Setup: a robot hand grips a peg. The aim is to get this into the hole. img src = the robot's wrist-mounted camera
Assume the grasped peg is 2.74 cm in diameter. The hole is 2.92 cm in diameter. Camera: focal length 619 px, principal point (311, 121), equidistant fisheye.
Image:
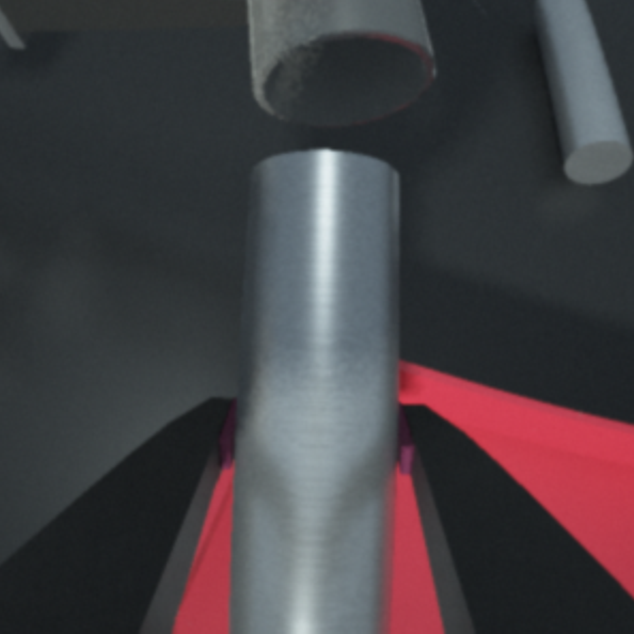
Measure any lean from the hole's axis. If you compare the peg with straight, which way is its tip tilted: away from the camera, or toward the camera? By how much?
Toward the camera, 2 degrees
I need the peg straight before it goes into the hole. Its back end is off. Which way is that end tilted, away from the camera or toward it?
Away from the camera.
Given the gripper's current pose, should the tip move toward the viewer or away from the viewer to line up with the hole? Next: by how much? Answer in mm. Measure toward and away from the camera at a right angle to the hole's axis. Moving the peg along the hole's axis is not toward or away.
Toward, 12.1 mm
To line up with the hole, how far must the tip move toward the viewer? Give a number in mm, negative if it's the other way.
12.1
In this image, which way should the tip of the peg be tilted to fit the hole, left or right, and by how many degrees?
Left, 8 degrees
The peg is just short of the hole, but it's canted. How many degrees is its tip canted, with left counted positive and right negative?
-8°
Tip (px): (324, 178)
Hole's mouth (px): (345, 85)
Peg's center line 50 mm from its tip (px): (316, 454)
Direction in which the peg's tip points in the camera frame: [0.03, -0.91, 0.42]
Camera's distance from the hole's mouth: 11.0 cm
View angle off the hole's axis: 60°
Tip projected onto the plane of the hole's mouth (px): (318, 120)
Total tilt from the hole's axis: 8°
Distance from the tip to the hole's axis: 13.4 mm
